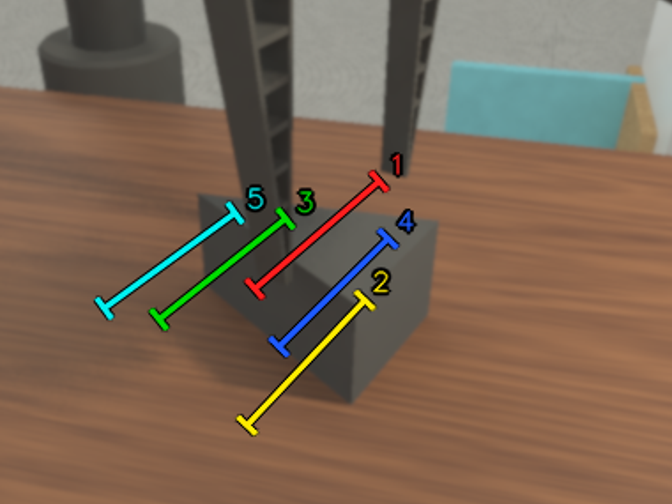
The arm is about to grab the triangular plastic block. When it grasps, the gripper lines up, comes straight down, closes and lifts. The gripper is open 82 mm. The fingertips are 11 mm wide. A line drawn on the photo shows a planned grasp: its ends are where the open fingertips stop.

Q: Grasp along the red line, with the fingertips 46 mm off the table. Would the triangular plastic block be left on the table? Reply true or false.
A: true
